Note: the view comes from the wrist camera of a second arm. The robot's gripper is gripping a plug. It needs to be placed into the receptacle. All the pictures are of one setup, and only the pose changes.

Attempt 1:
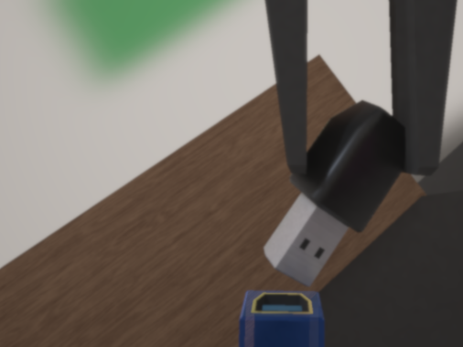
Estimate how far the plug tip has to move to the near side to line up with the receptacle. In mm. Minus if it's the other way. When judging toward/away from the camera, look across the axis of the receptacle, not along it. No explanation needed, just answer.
1.8
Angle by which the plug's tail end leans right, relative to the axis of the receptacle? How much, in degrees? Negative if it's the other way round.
35
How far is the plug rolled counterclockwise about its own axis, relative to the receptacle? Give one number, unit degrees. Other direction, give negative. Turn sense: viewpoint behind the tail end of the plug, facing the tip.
30
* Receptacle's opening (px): (282, 302)

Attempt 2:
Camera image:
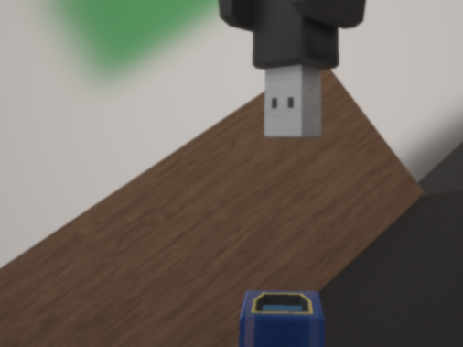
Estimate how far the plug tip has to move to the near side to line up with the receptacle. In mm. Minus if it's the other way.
-0.1
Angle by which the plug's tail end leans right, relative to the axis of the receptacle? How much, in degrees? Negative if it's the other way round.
-1
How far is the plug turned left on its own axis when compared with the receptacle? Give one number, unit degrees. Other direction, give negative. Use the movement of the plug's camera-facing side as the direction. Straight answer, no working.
39
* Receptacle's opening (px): (282, 302)

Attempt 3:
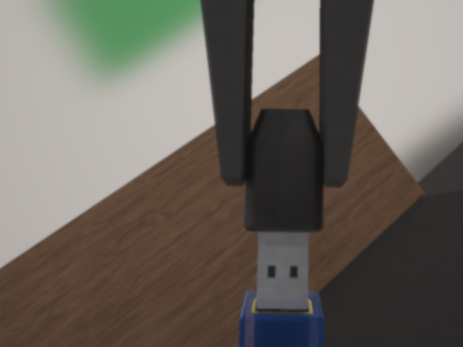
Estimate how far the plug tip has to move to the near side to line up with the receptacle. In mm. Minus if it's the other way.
0.0
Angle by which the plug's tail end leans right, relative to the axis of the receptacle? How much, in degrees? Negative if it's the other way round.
0
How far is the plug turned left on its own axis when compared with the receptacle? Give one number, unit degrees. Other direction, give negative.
0
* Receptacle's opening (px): (282, 302)

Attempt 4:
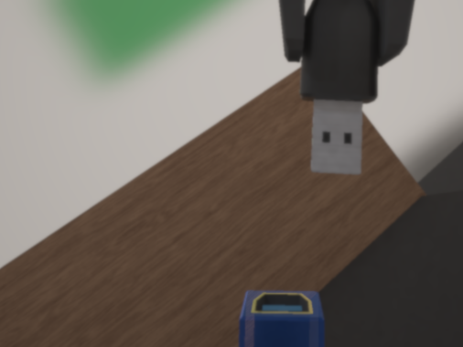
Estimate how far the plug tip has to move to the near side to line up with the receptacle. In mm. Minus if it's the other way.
-0.1
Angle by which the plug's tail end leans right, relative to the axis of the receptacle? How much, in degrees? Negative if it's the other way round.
2
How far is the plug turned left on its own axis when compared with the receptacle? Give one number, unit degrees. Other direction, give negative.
3
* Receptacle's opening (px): (282, 302)
